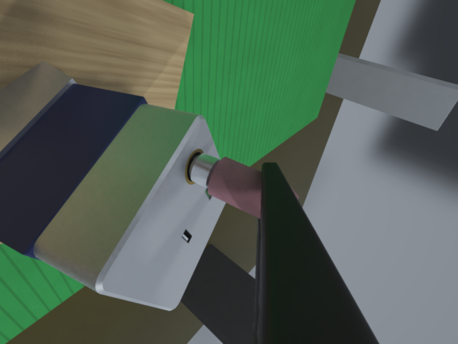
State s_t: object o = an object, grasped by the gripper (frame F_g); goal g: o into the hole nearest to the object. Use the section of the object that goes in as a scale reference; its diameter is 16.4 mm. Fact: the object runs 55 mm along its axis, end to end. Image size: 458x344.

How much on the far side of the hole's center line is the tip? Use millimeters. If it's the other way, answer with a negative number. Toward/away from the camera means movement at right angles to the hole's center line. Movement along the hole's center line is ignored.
-2.9

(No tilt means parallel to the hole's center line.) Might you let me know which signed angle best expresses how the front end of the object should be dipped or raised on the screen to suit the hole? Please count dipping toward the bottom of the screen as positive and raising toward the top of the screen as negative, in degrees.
+8°

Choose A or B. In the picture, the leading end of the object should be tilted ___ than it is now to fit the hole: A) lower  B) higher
A

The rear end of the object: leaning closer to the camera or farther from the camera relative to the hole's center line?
farther

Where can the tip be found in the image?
x=195, y=165

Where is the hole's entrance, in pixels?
x=195, y=166

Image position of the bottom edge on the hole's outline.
x=191, y=181

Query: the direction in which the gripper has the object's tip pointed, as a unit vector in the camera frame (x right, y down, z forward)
[-0.89, -0.39, 0.25]

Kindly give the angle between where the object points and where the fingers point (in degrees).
65

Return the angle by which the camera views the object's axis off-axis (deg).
68

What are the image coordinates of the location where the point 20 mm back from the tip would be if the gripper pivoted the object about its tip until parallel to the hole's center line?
x=228, y=174

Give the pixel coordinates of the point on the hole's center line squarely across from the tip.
x=197, y=167

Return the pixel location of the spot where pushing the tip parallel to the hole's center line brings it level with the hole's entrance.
x=193, y=164
